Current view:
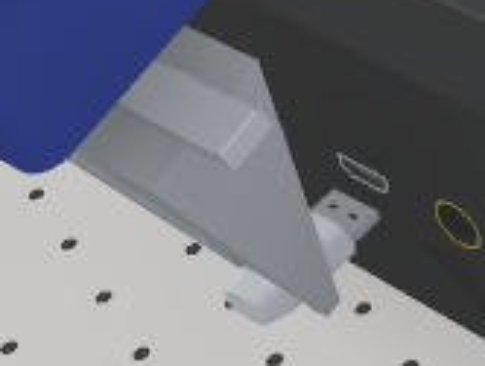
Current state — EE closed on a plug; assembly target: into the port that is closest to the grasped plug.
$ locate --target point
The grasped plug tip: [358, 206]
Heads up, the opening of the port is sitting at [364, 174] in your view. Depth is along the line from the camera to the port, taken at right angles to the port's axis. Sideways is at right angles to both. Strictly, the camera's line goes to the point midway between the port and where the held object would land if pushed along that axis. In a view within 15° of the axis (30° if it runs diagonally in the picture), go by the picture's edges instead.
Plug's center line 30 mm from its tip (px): [262, 293]
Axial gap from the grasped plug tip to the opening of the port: 7.7 mm
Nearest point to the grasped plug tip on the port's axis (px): [340, 194]
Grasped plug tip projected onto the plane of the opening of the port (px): [382, 185]
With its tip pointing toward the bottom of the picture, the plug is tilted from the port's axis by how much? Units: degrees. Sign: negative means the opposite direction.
-2
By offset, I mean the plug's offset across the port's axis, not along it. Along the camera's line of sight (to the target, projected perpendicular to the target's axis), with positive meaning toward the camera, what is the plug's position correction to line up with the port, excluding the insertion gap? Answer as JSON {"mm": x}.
{"mm": -3.5}
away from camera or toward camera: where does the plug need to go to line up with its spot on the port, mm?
away from camera, 3.5 mm
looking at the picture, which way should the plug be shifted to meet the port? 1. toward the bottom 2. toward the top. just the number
2
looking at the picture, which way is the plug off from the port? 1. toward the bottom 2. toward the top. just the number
1
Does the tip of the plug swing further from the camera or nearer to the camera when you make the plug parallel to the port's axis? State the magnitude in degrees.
Nearer, 1°
